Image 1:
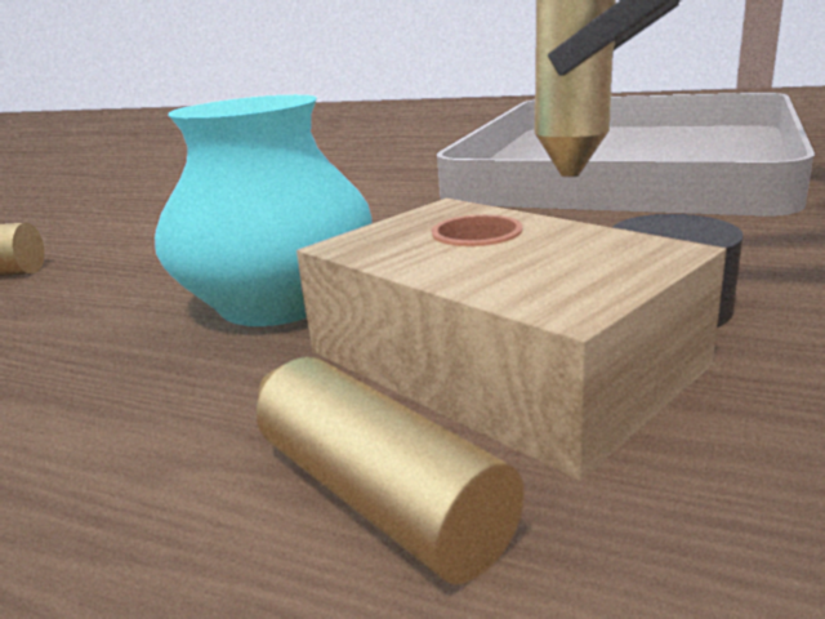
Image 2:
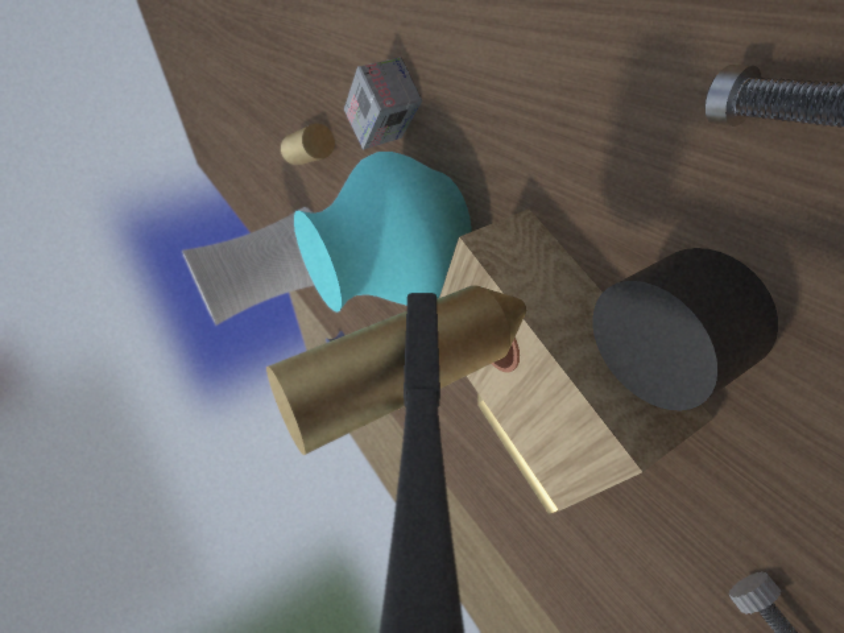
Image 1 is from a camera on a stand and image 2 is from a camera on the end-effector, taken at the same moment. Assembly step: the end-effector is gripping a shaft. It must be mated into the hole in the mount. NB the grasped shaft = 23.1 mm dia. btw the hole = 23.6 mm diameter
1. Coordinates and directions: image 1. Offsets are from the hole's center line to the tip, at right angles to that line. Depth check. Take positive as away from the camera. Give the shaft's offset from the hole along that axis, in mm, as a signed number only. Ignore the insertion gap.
+27.1
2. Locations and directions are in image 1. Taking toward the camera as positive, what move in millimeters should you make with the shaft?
27.1 mm
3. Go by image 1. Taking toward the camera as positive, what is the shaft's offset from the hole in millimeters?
-27.1 mm
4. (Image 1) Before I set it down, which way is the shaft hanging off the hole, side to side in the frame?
Right
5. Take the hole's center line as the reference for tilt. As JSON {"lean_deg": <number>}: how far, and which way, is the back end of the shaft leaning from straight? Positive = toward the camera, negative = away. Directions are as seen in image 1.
{"lean_deg": -3}
